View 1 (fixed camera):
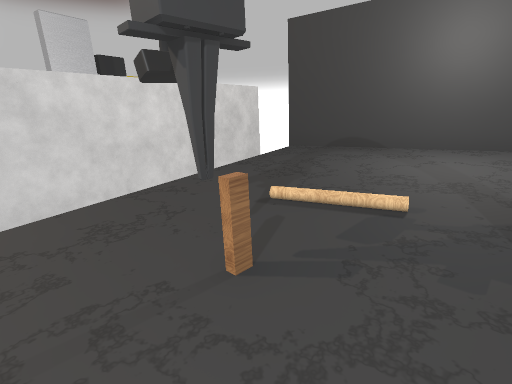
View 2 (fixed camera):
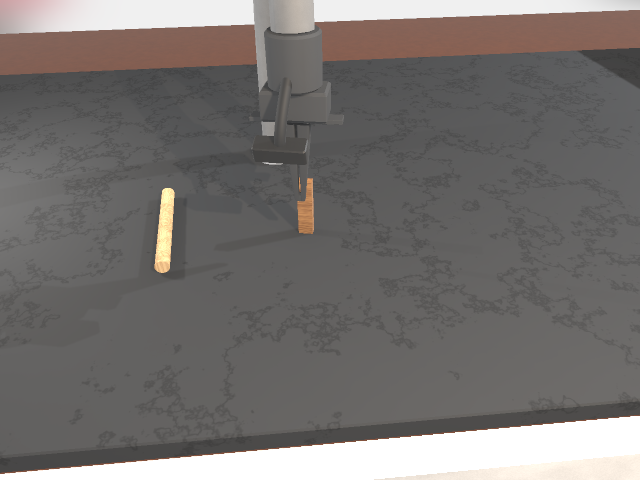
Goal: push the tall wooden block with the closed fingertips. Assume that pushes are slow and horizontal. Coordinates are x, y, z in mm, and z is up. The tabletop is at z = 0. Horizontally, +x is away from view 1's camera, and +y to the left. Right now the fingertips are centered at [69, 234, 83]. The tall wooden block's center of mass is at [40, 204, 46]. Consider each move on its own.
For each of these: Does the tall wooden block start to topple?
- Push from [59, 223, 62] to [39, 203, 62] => Yes.
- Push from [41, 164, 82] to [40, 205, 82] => Yes.
